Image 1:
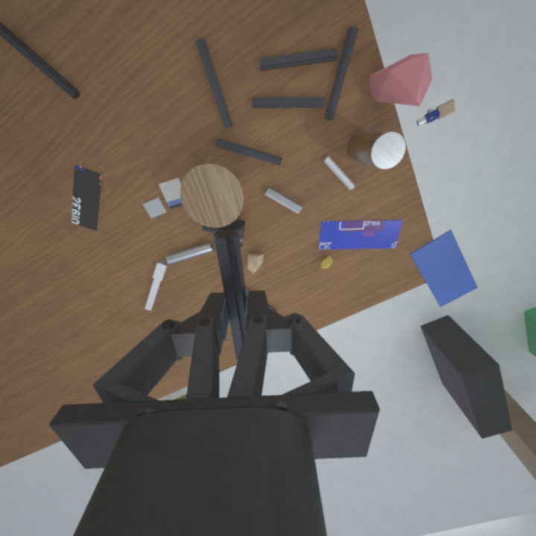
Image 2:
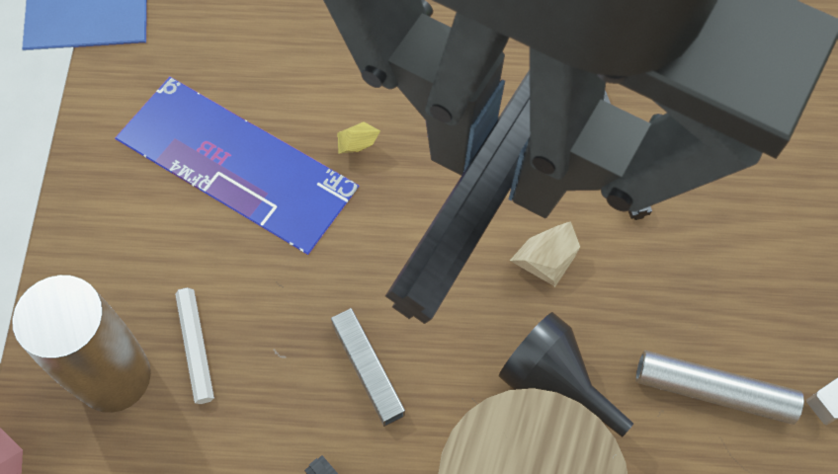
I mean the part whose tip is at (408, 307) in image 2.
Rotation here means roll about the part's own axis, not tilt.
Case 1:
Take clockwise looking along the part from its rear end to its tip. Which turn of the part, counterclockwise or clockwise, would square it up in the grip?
Clockwise
